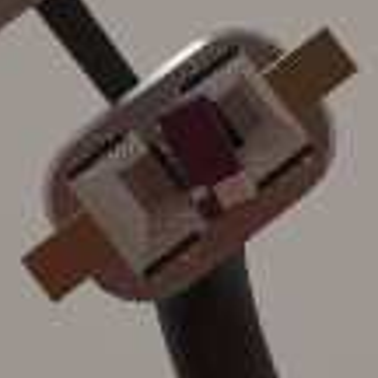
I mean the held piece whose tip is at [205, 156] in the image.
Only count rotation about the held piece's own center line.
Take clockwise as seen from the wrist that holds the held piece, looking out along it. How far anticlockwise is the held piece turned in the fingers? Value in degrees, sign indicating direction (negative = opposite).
12
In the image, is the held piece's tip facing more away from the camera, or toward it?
toward
